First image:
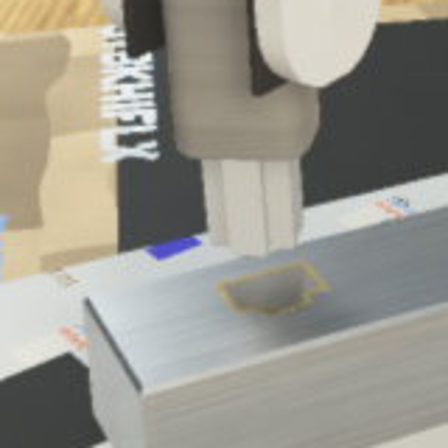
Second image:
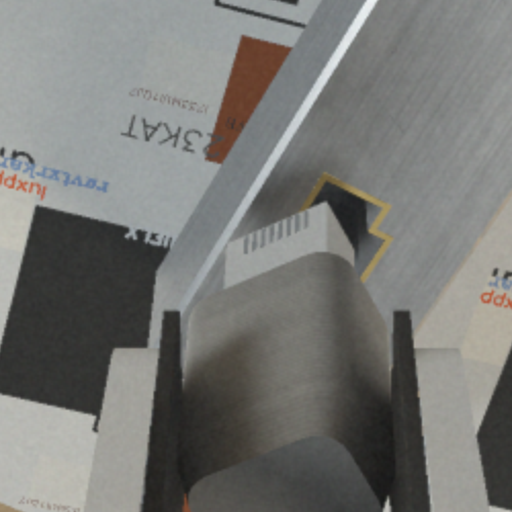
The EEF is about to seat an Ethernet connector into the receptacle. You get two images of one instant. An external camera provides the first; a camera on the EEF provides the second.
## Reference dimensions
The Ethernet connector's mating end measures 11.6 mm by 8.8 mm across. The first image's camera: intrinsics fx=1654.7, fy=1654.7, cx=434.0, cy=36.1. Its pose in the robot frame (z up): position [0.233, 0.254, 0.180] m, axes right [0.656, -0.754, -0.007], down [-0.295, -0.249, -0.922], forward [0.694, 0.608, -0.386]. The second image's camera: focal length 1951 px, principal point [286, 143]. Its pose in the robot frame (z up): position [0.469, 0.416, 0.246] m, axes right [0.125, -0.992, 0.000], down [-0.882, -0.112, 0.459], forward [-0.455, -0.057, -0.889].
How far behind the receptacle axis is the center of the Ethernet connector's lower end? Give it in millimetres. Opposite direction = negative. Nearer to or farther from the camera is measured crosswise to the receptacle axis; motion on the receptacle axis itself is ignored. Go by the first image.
+4
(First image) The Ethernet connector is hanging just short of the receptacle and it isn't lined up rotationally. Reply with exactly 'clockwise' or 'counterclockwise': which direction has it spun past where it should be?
clockwise
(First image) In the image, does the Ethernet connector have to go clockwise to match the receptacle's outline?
No.
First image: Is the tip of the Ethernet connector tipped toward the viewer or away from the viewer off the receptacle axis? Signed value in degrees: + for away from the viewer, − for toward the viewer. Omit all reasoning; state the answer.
+0.5
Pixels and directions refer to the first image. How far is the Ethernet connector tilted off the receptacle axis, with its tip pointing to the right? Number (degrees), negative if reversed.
+1.4
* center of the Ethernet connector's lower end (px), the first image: [257, 236]
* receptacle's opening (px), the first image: [272, 286]
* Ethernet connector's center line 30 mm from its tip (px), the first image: [240, 34]
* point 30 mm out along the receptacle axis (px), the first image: [261, 84]
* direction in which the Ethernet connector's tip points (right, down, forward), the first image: [0.03, 0.92, 0.40]
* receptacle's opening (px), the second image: [327, 236]
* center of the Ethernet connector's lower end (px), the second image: [290, 245]
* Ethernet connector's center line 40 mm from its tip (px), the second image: [285, 486]
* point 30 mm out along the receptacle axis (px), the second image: [332, 395]
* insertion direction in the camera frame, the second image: [0.00, -0.46, 0.89]
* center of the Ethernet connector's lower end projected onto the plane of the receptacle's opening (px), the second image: [290, 219]
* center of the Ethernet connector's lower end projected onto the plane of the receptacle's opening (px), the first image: [259, 271]
